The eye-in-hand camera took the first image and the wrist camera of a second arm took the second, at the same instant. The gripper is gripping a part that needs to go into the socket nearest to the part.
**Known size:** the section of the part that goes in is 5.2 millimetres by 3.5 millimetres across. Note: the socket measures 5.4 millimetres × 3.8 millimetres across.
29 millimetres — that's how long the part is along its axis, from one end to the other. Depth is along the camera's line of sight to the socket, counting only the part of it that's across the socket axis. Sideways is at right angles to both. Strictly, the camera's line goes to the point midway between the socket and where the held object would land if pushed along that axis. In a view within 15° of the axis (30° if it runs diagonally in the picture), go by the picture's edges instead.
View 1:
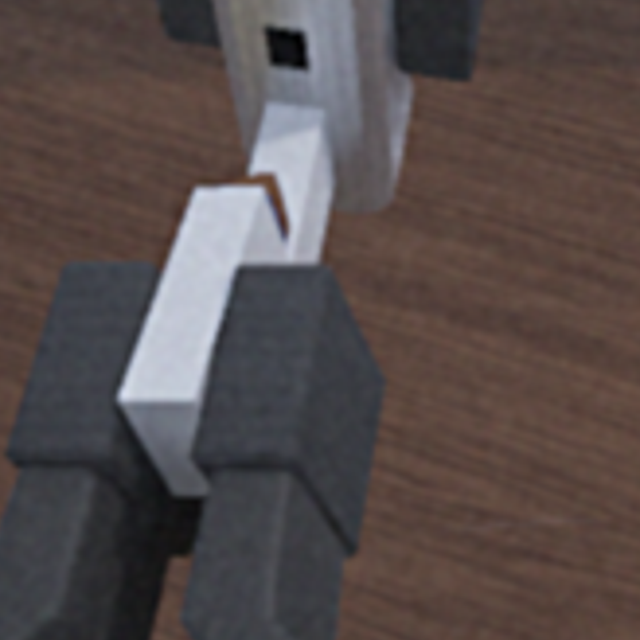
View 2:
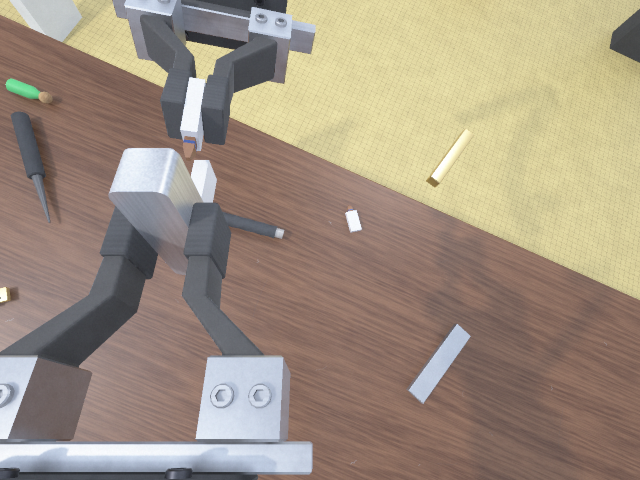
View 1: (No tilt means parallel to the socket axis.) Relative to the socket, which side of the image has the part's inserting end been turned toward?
Right
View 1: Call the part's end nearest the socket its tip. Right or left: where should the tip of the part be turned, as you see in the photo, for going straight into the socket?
left
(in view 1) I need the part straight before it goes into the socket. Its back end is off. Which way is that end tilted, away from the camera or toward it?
Toward the camera.
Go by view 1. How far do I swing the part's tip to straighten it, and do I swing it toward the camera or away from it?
9°, toward the camera
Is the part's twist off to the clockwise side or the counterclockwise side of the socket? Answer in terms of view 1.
counterclockwise
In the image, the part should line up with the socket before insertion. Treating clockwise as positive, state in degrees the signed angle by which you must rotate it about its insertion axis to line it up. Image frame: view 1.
+12°
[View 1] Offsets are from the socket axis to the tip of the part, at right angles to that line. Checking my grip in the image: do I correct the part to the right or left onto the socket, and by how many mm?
Left, 1 mm
